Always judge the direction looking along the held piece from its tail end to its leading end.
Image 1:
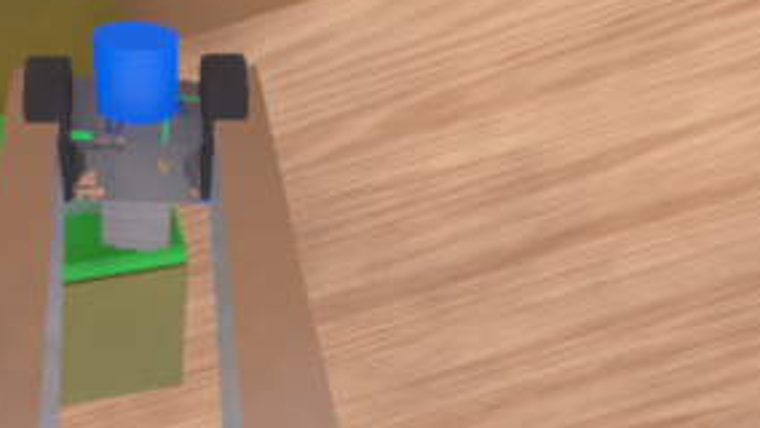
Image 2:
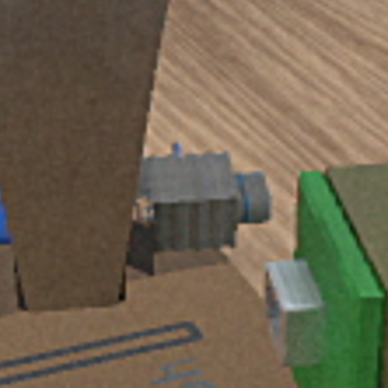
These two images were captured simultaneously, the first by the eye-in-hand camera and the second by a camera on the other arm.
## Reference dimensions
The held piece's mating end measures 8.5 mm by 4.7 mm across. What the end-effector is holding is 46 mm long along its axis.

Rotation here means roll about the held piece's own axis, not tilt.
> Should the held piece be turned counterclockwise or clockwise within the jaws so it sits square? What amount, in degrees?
Counterclockwise, 5 deg
